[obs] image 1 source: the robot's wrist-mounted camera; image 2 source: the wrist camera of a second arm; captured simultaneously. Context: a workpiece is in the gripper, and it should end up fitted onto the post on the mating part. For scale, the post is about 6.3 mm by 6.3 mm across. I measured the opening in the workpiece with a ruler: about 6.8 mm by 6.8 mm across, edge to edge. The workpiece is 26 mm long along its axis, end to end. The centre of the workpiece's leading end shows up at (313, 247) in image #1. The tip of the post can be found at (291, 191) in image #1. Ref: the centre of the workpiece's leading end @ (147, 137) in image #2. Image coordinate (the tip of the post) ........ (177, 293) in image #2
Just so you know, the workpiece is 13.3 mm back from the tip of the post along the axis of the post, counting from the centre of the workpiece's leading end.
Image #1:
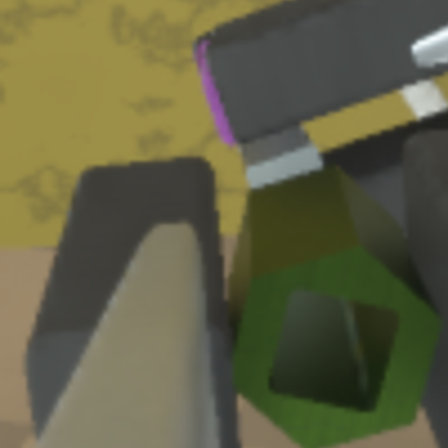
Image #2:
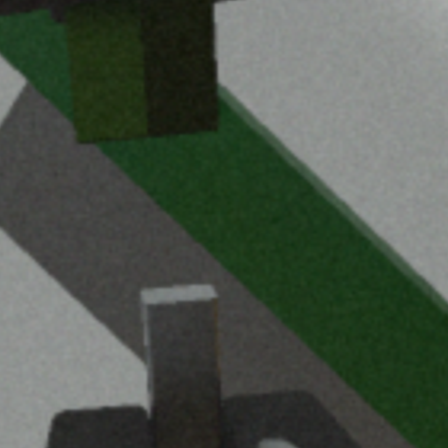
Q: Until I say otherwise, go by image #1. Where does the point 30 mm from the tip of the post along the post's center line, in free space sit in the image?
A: (332, 278)
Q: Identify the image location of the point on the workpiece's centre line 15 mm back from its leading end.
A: (323, 301)
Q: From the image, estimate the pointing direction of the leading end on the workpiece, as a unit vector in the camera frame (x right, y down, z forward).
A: [0.07, -0.28, 0.96]
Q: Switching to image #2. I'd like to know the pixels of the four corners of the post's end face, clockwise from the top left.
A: (140, 290), (210, 283), (217, 297), (143, 304)
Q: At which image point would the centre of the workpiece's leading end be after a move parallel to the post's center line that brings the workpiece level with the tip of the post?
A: (157, 295)
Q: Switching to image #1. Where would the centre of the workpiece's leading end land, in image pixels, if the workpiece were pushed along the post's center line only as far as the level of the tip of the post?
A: (297, 212)
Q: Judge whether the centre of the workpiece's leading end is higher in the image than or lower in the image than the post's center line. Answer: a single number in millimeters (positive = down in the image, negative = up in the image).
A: +1.8
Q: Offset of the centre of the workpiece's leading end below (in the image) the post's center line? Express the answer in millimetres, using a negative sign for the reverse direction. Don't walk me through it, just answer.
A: +1.8
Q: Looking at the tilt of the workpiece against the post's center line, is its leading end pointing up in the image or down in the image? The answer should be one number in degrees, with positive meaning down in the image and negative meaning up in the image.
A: -1
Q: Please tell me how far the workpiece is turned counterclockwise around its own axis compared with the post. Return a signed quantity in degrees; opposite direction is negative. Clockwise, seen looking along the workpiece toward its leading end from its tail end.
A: -32
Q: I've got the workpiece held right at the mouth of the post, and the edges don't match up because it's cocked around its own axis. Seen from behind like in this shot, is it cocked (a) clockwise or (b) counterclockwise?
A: a
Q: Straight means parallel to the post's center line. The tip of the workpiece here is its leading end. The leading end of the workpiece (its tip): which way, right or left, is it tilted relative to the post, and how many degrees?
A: Right, 3°
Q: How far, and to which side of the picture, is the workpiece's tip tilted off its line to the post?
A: 3° to the right
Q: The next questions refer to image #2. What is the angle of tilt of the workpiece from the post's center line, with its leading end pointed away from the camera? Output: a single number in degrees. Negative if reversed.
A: -3
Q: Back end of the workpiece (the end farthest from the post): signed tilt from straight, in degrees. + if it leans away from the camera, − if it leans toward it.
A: 3°
